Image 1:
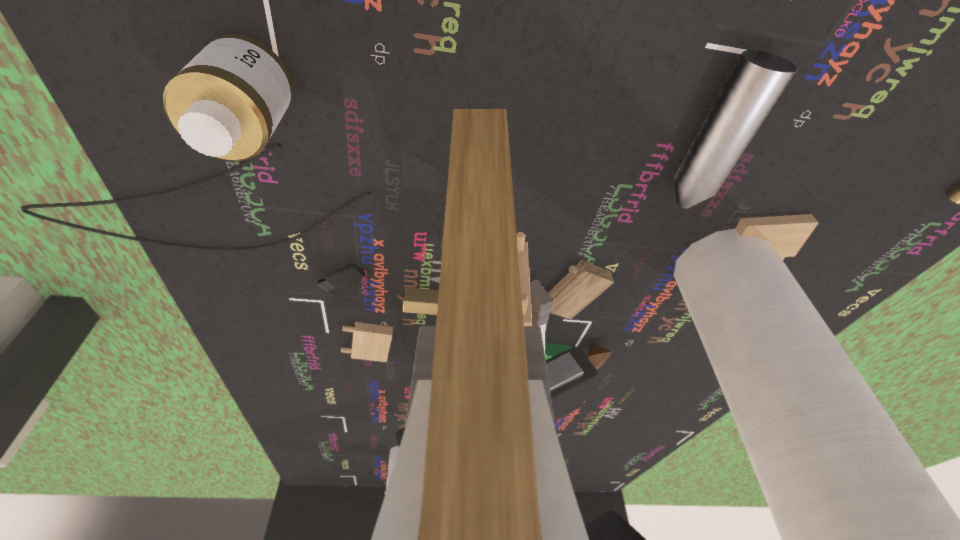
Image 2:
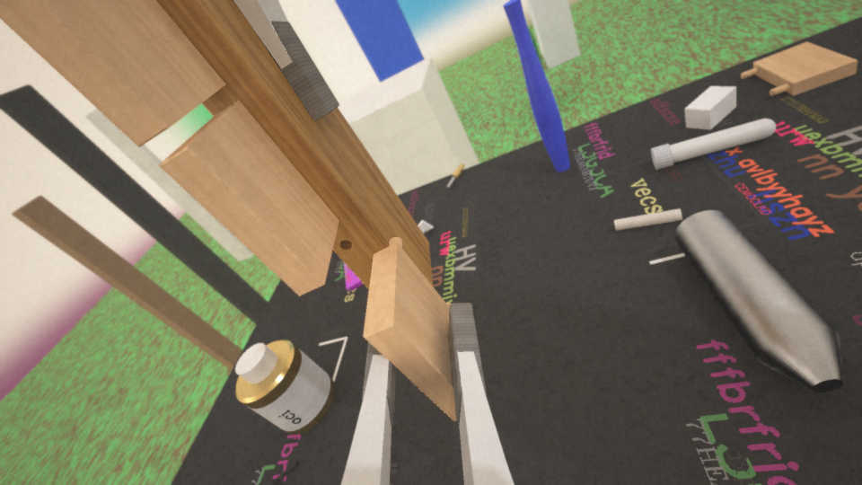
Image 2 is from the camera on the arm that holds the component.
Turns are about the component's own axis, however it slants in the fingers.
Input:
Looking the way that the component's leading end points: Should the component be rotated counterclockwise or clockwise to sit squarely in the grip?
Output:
Clockwise
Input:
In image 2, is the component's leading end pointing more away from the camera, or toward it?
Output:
Away
